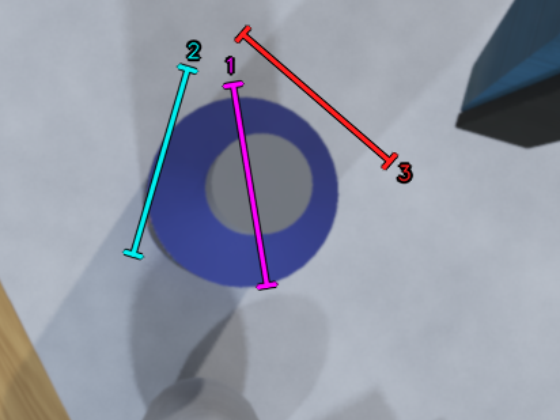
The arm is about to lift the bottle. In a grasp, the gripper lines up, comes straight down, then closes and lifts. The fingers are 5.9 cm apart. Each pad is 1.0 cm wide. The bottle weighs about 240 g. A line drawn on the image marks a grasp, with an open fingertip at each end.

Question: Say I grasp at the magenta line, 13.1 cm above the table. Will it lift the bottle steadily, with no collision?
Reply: Yes
